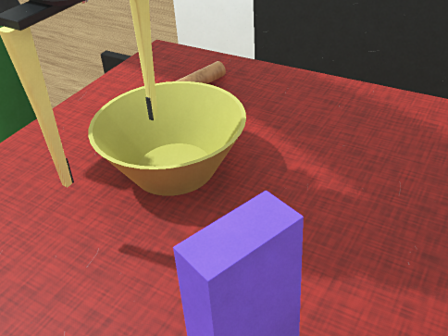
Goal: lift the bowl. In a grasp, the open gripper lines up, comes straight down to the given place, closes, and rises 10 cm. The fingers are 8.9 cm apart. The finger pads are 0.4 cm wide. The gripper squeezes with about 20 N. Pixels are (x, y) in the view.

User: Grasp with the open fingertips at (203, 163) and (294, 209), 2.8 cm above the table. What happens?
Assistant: It swings in the fingers, since they grip too far from its center of mass.
